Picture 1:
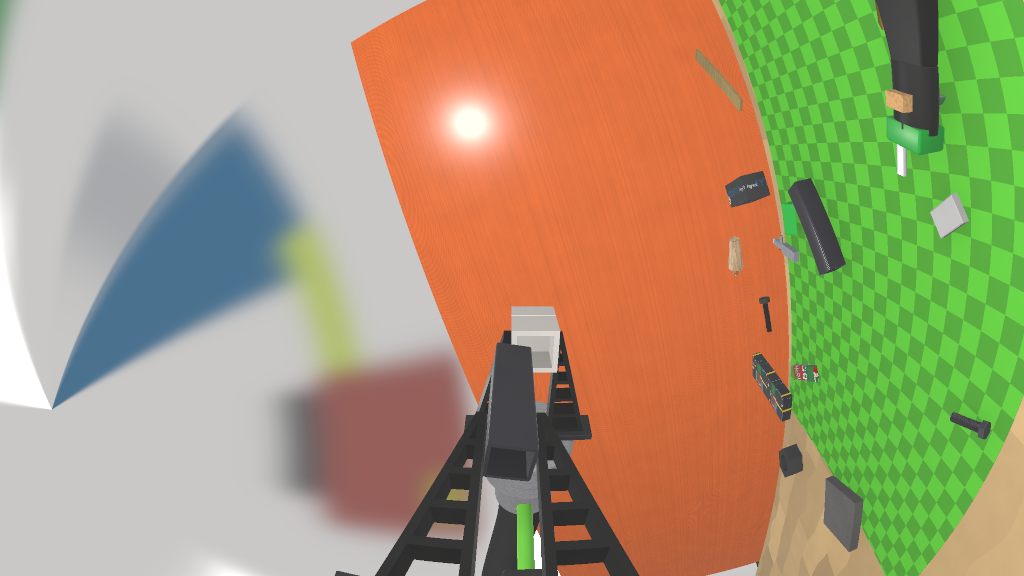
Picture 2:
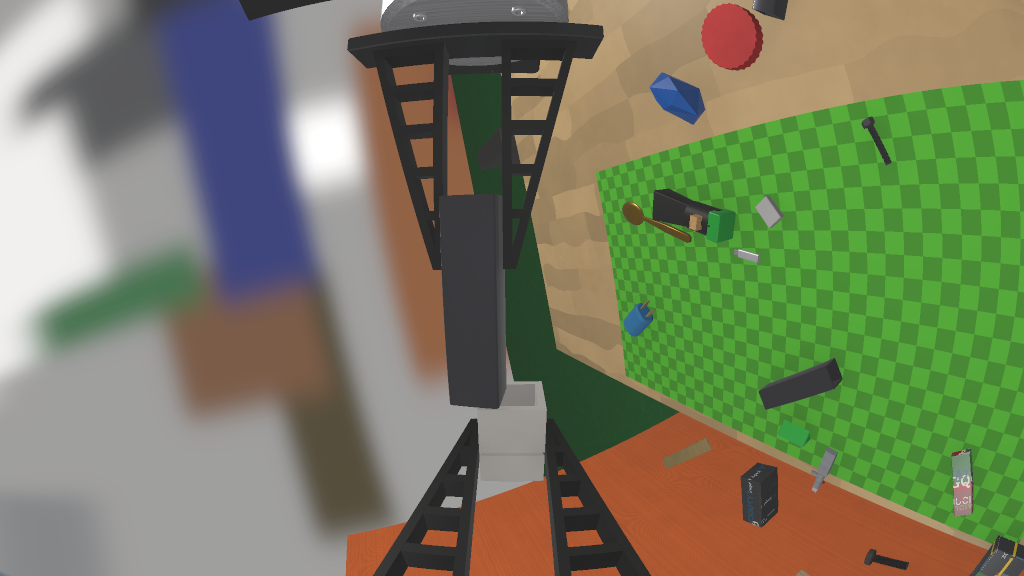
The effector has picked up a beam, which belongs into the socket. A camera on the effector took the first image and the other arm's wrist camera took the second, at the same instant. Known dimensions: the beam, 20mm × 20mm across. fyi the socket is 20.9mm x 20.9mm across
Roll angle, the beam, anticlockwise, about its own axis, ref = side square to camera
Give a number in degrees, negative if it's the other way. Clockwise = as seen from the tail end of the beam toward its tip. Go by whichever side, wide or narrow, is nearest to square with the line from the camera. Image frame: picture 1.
-8
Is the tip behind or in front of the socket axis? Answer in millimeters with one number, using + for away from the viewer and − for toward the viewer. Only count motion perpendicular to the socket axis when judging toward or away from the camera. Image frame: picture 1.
+3
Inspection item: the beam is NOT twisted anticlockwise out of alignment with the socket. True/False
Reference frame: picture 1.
True
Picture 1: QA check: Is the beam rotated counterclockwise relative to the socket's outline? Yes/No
No
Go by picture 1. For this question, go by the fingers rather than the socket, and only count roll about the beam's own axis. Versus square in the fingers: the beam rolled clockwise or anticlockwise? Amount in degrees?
9° clockwise
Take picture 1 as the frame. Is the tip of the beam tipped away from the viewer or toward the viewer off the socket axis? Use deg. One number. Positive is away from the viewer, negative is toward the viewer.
-1
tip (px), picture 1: [511, 359]
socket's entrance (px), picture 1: [535, 352]
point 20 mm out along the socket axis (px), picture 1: [537, 370]
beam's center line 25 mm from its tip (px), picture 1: [511, 385]
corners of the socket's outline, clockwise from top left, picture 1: [517, 335], [554, 336], [552, 367], [516, 367]
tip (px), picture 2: [479, 395]
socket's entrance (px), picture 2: [512, 394]
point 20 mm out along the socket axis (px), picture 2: [512, 350]
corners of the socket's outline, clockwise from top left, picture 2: [488, 384], [535, 384], [538, 405], [485, 405]
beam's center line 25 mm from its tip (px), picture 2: [476, 338]
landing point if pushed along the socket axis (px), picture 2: [479, 398]
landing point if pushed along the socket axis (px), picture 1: [511, 358]
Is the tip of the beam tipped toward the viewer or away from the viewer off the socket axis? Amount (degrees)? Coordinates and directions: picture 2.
1° away
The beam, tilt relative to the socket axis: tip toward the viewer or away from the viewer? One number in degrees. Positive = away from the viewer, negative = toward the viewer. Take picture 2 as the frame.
+1
